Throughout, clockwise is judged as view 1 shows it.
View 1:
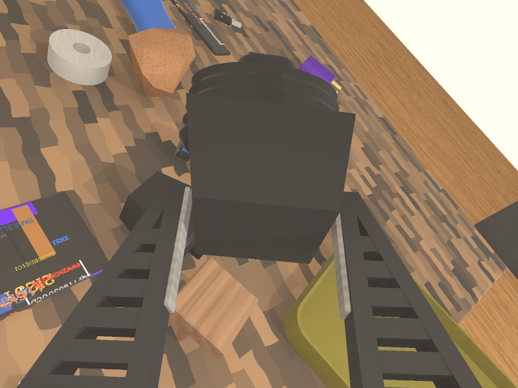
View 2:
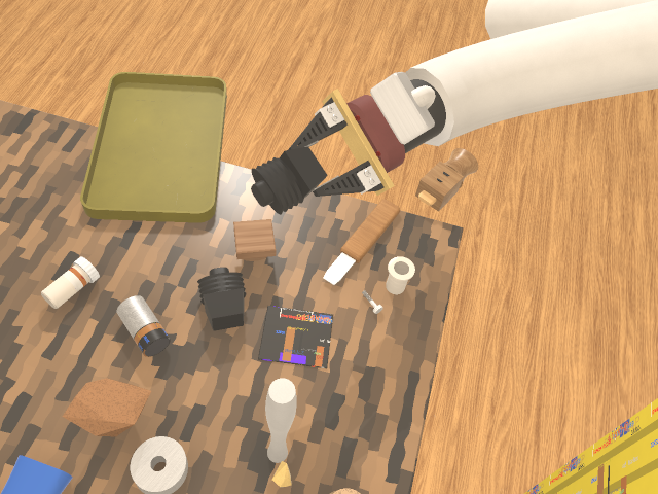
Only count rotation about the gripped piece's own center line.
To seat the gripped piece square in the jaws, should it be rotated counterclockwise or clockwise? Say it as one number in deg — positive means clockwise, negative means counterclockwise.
-6
